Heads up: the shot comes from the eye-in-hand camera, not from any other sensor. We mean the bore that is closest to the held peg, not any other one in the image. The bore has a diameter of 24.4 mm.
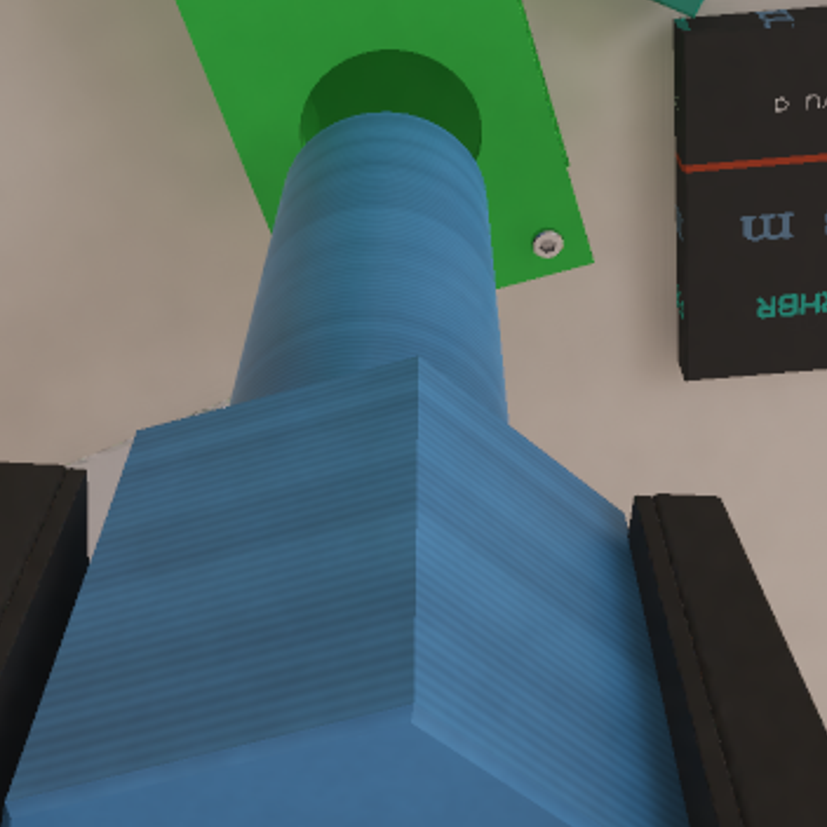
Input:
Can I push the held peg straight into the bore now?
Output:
Yes. It's lined up and straight, so guide it straight in.
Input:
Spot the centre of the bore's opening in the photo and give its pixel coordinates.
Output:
[391, 134]
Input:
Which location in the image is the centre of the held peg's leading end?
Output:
[385, 204]
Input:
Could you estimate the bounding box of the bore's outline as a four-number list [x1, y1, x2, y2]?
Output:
[299, 49, 481, 213]
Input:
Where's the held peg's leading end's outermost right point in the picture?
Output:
[486, 210]
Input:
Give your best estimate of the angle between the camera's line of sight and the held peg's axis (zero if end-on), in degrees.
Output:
29.7
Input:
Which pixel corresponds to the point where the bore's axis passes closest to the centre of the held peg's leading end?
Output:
[386, 204]
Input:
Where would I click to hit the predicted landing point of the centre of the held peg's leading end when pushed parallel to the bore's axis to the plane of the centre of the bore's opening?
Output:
[390, 134]
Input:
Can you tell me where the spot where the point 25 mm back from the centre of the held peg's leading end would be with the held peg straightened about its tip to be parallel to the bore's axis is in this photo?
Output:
[375, 334]
